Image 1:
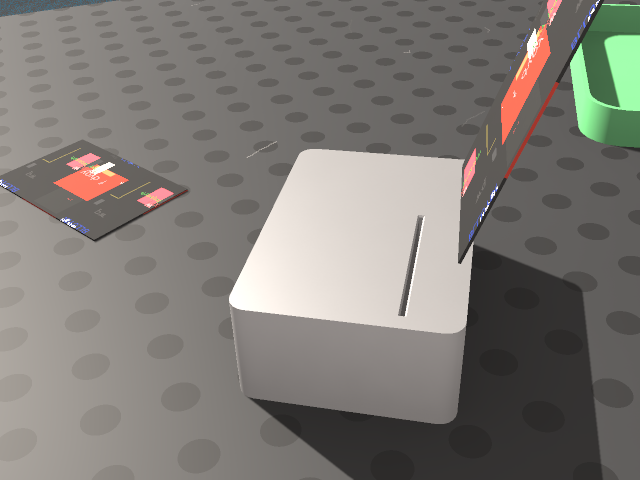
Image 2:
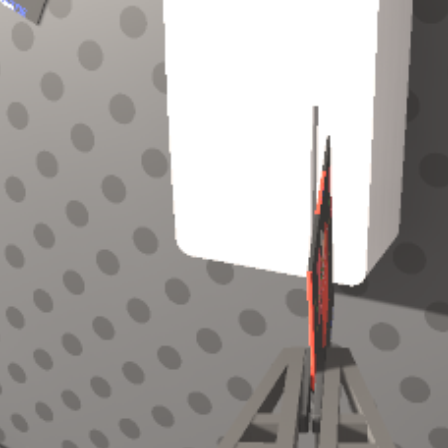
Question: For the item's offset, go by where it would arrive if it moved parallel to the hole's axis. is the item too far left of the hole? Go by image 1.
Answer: no
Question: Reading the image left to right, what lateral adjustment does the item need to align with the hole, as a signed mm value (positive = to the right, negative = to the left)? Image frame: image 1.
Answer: -14.1 mm
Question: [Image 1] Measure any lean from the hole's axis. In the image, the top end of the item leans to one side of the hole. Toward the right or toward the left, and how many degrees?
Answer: Toward the right, 18.7°
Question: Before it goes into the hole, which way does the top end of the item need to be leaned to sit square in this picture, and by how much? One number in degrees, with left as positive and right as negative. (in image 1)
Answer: 18.7°
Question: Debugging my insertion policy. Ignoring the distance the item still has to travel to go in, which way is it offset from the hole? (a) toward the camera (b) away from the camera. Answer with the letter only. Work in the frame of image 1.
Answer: a
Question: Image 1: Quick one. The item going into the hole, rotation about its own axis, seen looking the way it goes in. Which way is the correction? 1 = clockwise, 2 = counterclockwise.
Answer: 1
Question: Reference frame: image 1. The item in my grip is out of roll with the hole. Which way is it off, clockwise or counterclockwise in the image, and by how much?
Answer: Counterclockwise, by 2.3°.
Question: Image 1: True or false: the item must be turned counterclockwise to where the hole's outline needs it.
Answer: False
